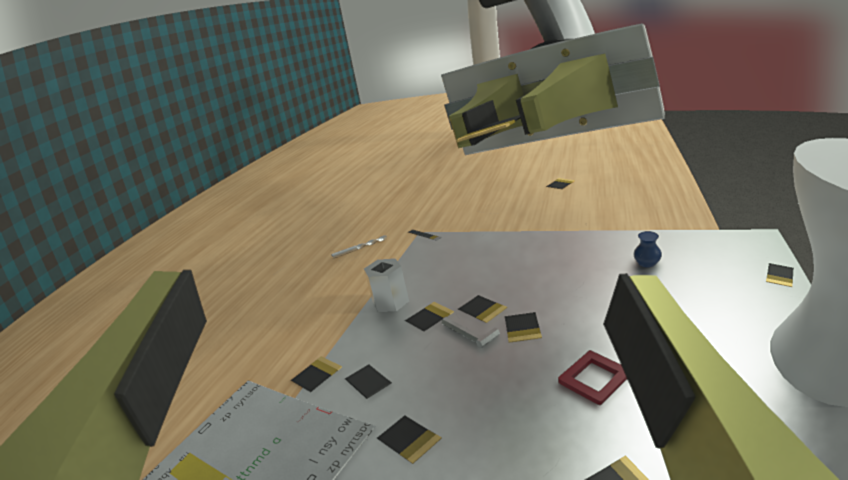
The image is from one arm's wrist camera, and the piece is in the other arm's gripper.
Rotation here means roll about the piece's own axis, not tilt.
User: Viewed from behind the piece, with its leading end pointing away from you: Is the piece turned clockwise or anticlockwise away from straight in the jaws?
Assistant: clockwise
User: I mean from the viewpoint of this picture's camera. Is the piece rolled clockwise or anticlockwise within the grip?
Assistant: anticlockwise
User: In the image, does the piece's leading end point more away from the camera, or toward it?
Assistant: toward
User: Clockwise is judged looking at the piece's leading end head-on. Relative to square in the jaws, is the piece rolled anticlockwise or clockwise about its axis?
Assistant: anticlockwise
